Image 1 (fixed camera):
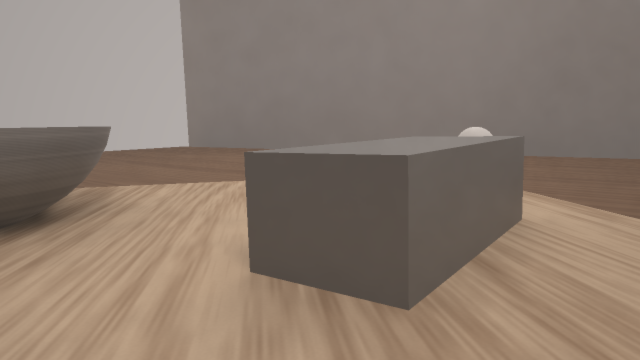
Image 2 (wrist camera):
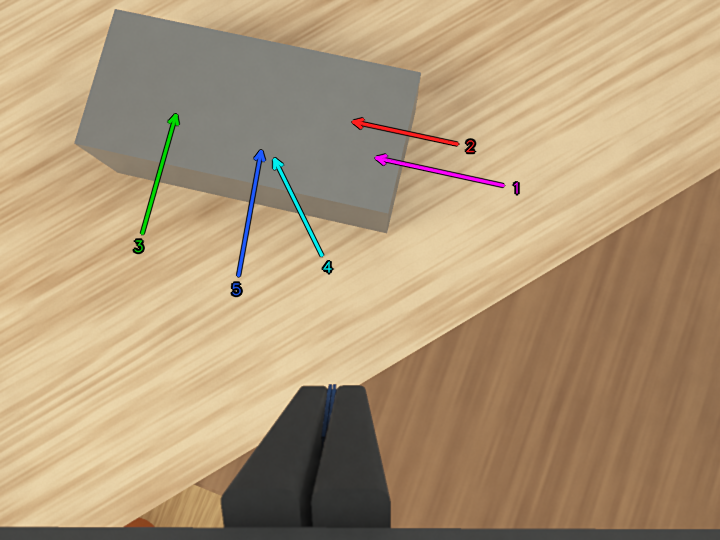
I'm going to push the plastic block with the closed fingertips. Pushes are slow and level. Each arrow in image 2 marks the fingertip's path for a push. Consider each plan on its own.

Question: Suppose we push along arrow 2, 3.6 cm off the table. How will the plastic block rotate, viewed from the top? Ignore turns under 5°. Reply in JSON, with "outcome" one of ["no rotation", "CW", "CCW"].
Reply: {"outcome": "no rotation"}

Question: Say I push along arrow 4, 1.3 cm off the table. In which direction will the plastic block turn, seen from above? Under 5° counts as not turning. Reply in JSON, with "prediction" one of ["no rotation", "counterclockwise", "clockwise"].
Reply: {"prediction": "counterclockwise"}
